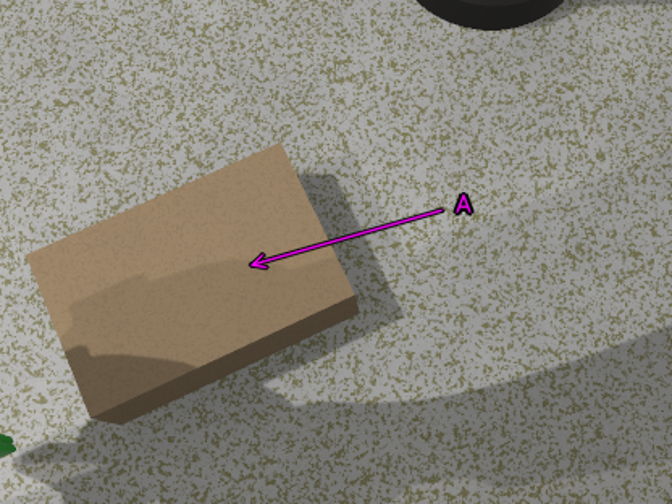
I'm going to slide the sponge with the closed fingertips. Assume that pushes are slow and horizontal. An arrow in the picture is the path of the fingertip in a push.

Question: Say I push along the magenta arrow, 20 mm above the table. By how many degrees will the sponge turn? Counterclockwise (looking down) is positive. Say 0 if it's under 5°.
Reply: 0
